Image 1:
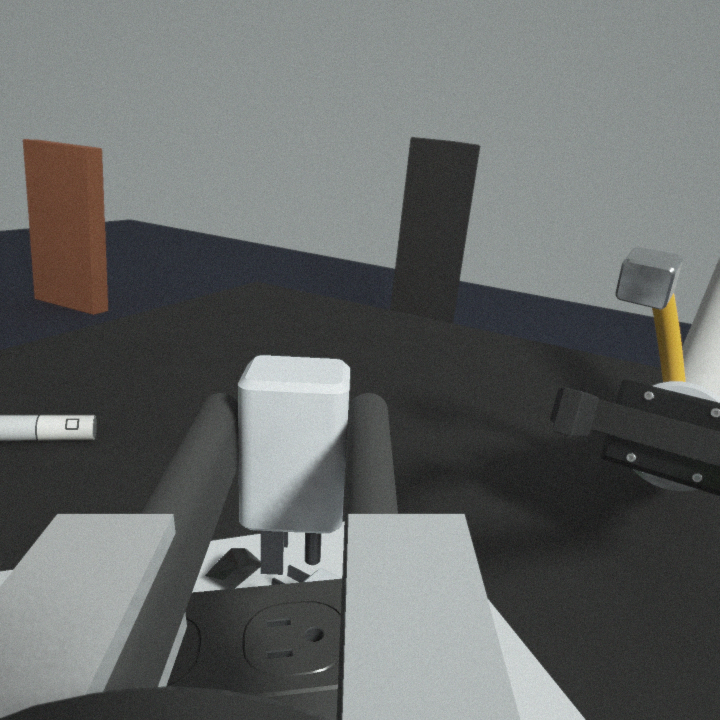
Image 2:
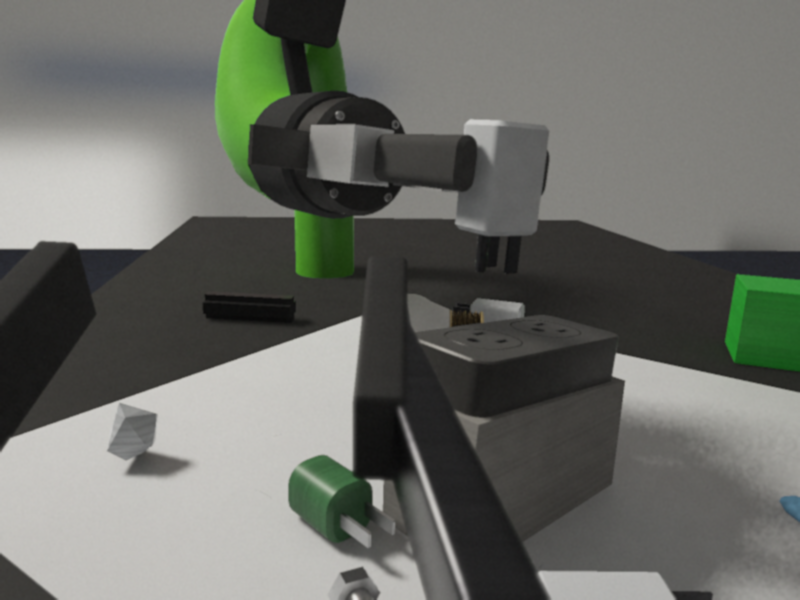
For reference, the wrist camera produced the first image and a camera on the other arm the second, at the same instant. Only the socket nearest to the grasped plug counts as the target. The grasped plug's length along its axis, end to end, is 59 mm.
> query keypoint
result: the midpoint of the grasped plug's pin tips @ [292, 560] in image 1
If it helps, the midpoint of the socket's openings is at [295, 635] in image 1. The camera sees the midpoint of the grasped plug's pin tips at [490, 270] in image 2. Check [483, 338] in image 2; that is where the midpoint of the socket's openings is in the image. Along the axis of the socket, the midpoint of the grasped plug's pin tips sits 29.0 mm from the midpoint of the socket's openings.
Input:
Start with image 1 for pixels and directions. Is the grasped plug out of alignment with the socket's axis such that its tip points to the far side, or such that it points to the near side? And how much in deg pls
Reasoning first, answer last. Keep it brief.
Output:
Tip at [292, 560]
50 mm back along its center line: [296, 402]
If it were straight, that would be at [287, 404]
The difference has a component of 1.9 px to the far side
At about 1.54 px/mm, that's 1.9 / 1.54 = 1.2 mm
Its rear end leans asin(1.2 / 50) = 1° that way, so its tip points to the near side
Final answer: 1 degree to the near side
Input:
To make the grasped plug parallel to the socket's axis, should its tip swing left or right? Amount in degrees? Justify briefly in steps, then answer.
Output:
Tip at [292, 560]
50 mm back along its center line: [296, 402]
If it were straight, that would be at [287, 404]
The difference has a component of 8.8 px right
At about 3.78 px/mm, that's 8.8 / 3.78 = 2.3 mm
Its rear end leans asin(2.3 / 50) = 3° that way, so its tip points left
Final answer: 3 degrees right
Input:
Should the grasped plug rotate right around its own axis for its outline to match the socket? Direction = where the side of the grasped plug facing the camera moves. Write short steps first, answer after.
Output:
Across its tip, its midline runs from [264, 559] to [320, 561]
Matched to the socket, that would run from [264, 561] to [320, 559]
So it's rolled about 9° left
Final answer: Yes
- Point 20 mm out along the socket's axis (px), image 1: [293, 583]
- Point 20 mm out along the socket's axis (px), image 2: [489, 292]
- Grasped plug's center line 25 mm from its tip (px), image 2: [497, 210]
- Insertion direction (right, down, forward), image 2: [-0.09, 0.98, 0.20]
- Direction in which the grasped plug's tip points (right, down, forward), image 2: [-0.08, 0.97, 0.25]
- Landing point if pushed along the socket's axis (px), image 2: [482, 338]
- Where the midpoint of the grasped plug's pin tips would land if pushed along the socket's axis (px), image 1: [294, 638]
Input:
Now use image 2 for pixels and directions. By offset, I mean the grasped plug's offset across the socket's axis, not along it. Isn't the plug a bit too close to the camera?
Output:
No
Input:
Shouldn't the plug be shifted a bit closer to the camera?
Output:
Yes
